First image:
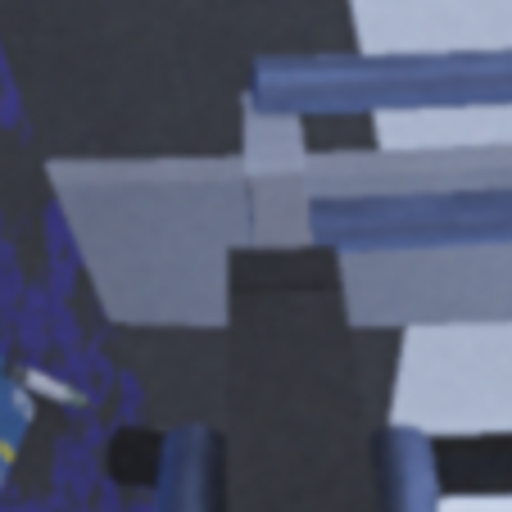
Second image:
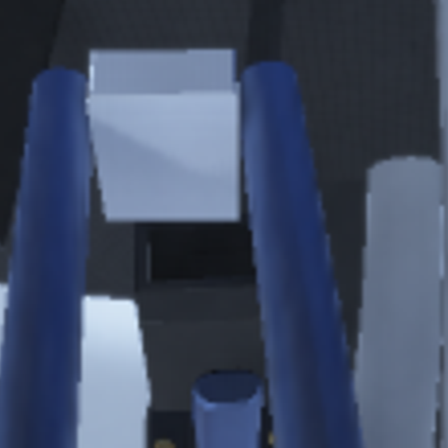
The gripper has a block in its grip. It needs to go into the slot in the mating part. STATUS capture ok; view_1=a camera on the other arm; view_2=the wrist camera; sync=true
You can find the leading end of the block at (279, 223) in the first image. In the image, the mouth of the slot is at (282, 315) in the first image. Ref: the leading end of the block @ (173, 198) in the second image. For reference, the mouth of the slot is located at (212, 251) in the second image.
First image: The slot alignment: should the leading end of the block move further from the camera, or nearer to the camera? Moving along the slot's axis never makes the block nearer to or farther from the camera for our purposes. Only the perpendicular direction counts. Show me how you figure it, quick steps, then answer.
The first image: leading end at (279, 223), slot at (282, 315)
The second image: leading end at (173, 198), slot at (212, 251)
Let g be the gap along the axis, d the offset away from the first image's camera, and s the offset to the right in the first image
s ≈ 0.4 mm
In the first image it looks 11.3 mm out along the axis: 0.62 g - 0.78 d = 11.3
In the second image it looks -4.4 mm across the axis (right is positive): 1.0 d - 0.02 s = -4.4
Solving: g = 12.7 mm, d = -4.4 mm
Final answer: Further
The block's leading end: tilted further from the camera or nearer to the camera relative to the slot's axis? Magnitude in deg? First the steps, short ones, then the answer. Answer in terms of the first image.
Leading end at (279, 223)
20 mm back along its center line: (273, 145)
If it were straight, that would be at (273, 145)
The difference has a component of 0.0 px nearer to the camera
At about 6.21 px/mm, that's 0.0 / 6.21 = 0.0 mm
Its rear end leans asin(0.0 / 20) = 0° that way
Final answer: 0°
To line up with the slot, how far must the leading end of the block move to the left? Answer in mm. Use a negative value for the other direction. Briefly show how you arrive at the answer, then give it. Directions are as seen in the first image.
Leading end at (279, 223), slot at (282, 315)
Gap along the axis ≈ 12.6 mm
Pushed straight in, it lands at (284, 284)
Its miss has a component of 3.9 px to the right
Scale that way ≈ 8.84 px/mm
Offset = 3.9 / 8.84 = 0.4 mm
Final answer: 0.4
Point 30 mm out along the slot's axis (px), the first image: (272, 182)
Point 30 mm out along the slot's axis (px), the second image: (206, 99)
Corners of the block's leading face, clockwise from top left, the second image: (114, 178), (233, 176), (235, 218), (110, 219)
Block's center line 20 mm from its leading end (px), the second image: (163, 86)
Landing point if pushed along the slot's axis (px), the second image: (177, 254)
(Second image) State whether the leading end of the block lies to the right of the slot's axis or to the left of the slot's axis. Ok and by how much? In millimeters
Left, 4.4 mm
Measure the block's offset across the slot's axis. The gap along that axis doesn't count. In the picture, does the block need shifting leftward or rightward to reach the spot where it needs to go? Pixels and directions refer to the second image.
It needs shifting rightward.
